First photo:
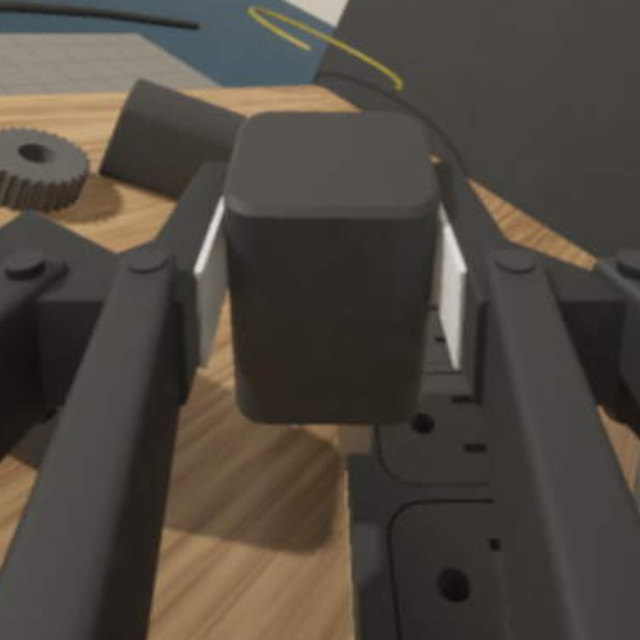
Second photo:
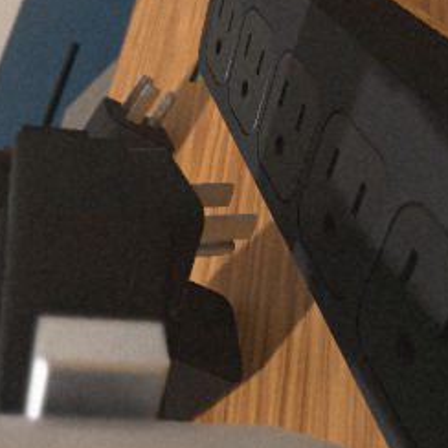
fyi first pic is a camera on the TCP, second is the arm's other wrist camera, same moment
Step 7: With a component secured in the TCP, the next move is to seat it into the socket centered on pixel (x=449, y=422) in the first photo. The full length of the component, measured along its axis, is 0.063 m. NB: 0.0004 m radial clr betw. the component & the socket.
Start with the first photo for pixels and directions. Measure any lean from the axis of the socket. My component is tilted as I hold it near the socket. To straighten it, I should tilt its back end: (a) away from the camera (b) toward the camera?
a
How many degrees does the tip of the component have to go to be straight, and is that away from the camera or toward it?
11°, toward the camera
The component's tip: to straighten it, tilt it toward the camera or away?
Toward, by 11°.
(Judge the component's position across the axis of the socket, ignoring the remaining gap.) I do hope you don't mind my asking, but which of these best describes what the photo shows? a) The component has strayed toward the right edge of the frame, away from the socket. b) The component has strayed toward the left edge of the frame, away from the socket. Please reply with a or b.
b
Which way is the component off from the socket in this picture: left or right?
left
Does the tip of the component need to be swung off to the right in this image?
Yes.
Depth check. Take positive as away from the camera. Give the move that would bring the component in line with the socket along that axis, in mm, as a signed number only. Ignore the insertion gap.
+9.7
